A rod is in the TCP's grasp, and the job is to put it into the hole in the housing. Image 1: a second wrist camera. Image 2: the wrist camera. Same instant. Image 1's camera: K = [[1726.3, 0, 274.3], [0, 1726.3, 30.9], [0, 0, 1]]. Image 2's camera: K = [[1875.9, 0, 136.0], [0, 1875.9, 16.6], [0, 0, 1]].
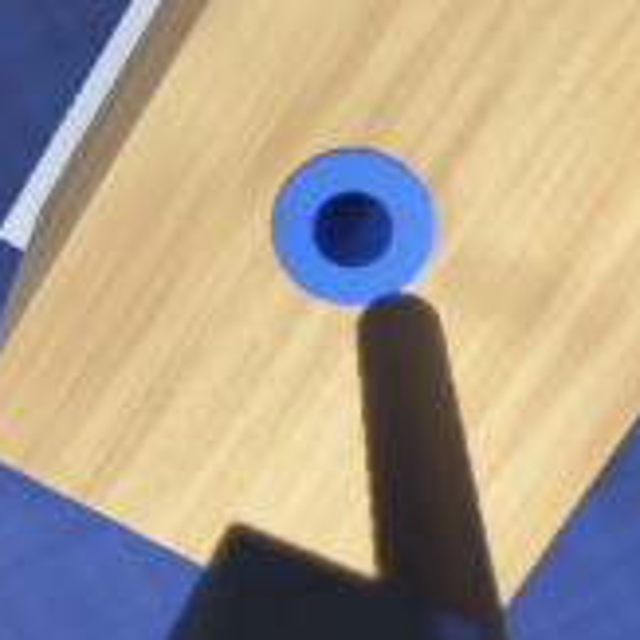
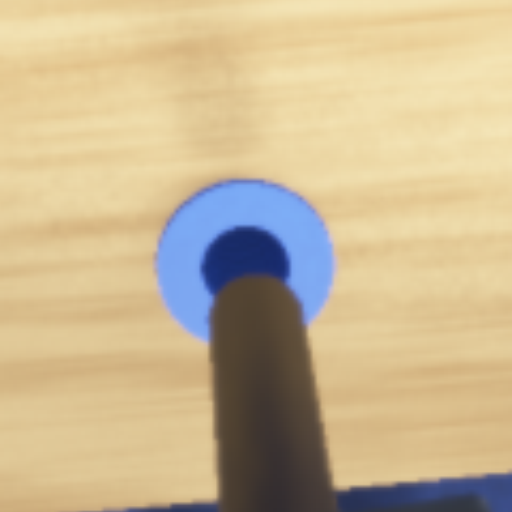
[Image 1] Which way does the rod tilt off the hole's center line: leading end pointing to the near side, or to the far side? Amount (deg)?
Far side, 2°
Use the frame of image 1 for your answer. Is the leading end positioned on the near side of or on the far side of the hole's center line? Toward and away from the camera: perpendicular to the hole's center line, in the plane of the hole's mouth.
Far side
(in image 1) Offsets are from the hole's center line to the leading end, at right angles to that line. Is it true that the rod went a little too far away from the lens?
Yes
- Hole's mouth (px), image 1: (352, 229)
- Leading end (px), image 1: (399, 333)
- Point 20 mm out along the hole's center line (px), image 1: (365, 333)
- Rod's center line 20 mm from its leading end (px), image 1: (417, 459)
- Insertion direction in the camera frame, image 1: [0.00, -0.26, 0.97]
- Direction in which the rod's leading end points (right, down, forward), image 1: [0.01, -0.22, 0.97]
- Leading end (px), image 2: (256, 319)
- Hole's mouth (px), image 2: (245, 267)
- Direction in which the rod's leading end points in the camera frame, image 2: [0.01, -0.27, 0.96]
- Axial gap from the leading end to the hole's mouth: 17.0 mm
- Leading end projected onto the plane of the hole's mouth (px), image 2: (240, 231)
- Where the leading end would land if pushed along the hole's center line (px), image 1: (384, 245)
